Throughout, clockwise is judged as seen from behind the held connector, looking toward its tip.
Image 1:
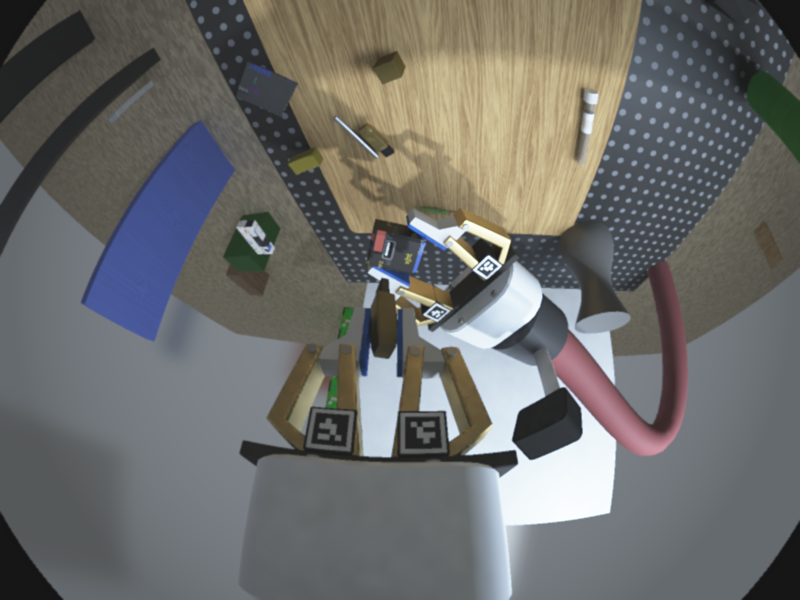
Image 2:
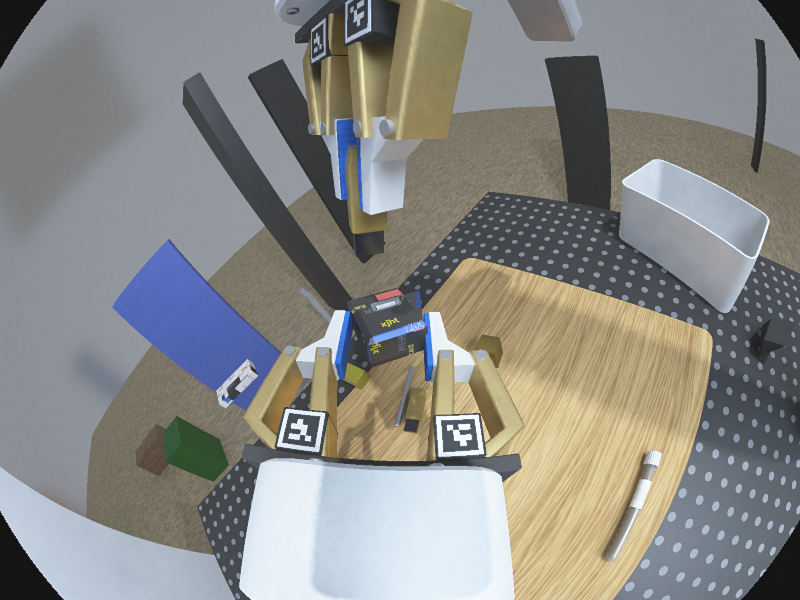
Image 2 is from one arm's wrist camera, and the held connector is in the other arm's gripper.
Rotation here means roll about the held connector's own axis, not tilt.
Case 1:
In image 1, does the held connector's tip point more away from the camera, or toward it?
Away
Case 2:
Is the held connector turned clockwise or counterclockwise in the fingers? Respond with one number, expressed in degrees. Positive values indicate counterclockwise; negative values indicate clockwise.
-18.9
